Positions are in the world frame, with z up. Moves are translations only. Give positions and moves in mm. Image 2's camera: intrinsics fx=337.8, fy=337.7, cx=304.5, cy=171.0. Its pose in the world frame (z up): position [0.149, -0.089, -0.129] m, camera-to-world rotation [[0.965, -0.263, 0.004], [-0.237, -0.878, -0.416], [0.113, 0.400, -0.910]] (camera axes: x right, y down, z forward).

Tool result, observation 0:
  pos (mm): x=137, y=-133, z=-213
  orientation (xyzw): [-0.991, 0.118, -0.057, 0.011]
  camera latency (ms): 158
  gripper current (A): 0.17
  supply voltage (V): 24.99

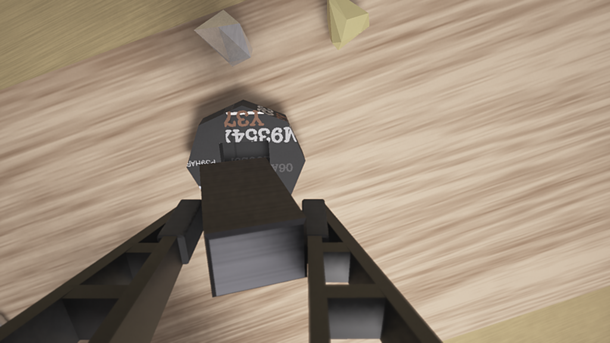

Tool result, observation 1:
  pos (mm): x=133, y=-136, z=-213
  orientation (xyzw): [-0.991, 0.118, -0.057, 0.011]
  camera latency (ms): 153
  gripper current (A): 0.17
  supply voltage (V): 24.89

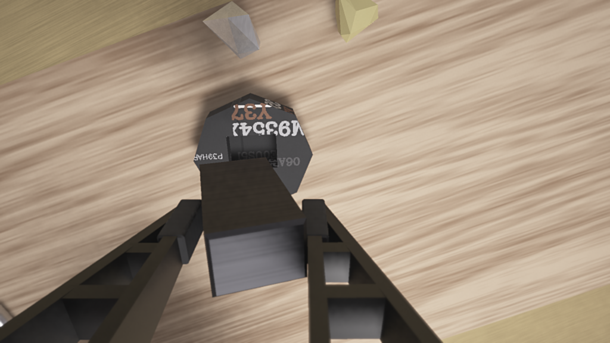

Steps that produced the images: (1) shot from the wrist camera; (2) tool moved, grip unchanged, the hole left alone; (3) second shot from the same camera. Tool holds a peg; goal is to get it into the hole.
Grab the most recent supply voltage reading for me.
24.89 V
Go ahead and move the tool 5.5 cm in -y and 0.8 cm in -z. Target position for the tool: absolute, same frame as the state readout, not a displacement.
x=133, y=-191, z=-221
